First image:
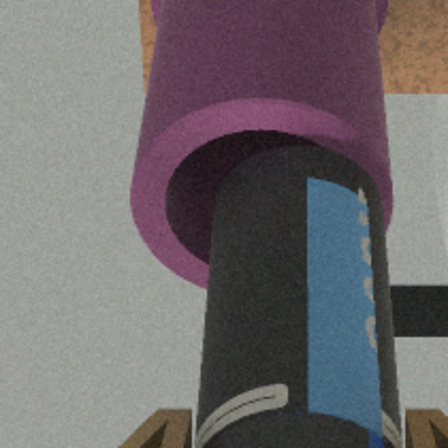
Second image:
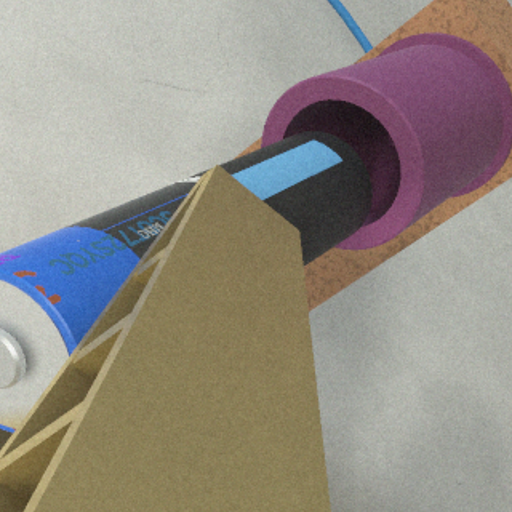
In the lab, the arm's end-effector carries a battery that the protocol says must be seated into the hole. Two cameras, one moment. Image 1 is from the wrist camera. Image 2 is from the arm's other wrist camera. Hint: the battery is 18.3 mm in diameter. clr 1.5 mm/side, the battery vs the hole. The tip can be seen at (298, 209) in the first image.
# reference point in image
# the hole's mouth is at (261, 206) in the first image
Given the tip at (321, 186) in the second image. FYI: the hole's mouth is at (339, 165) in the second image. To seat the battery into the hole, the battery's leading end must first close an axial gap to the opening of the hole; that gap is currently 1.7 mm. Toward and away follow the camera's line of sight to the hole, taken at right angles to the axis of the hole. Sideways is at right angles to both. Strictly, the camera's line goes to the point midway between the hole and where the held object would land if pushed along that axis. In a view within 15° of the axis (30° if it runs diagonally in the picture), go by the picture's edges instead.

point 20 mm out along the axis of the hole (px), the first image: (256, 356)
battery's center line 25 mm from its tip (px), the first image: (298, 408)
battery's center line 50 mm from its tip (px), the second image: (106, 299)
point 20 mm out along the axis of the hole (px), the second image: (273, 198)
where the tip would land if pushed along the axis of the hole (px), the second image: (326, 183)
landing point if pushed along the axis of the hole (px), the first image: (298, 198)
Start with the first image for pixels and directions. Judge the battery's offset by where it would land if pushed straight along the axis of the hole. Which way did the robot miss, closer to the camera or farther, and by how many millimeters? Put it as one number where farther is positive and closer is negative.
-1.2 mm
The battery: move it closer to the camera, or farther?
Farther
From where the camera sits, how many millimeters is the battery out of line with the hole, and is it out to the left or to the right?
4.0 mm, to the right
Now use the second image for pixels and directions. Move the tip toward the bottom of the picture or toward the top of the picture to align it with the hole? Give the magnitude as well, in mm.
up, 1.6 mm
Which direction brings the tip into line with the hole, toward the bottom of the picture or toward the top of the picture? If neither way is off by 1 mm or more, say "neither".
up
